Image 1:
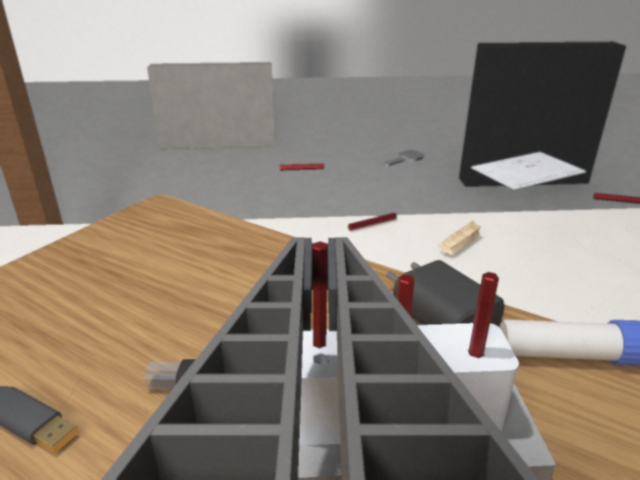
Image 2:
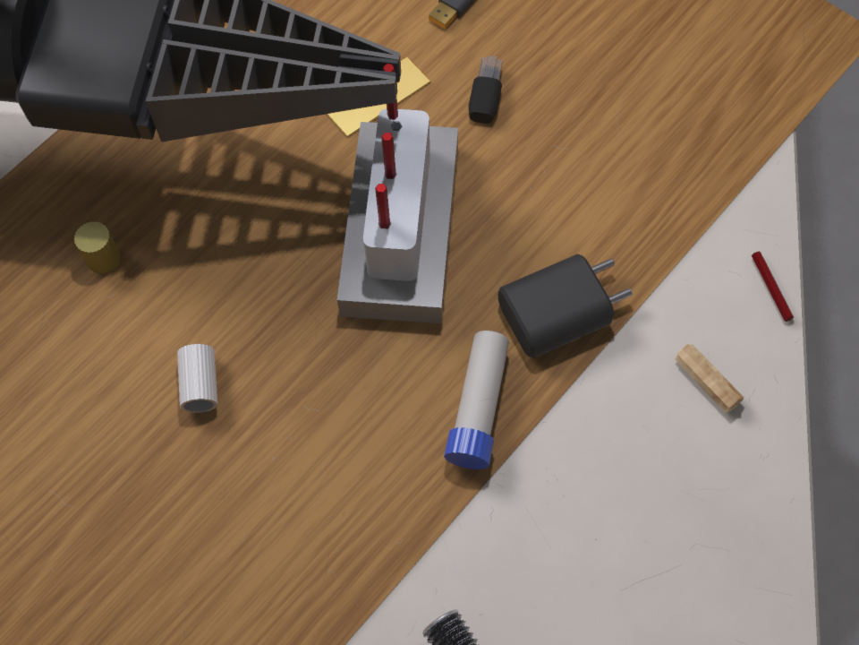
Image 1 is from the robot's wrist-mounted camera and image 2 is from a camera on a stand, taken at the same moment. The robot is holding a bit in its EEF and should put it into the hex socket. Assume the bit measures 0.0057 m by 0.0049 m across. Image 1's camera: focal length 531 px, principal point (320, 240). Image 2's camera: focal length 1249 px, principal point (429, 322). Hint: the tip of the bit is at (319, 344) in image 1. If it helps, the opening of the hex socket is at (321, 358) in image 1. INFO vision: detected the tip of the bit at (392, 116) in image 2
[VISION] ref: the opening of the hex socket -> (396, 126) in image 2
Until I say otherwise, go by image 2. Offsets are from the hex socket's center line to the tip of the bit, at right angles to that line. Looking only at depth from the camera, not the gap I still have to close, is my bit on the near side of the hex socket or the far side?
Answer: It's on the far side.
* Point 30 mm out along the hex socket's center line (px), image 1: (321, 290)
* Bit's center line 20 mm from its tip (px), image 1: (319, 298)
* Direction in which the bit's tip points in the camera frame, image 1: [-0.01, 0.87, 0.50]
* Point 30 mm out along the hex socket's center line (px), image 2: (393, 91)
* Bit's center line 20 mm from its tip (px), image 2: (390, 93)
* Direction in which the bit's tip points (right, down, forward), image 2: [0.02, 0.41, 0.91]
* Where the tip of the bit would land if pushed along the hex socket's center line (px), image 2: (393, 124)
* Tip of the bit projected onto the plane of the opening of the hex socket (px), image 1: (319, 360)
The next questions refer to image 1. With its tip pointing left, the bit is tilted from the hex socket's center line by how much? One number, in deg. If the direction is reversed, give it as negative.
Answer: 0
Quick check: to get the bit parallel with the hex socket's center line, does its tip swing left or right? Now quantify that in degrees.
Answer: 0°
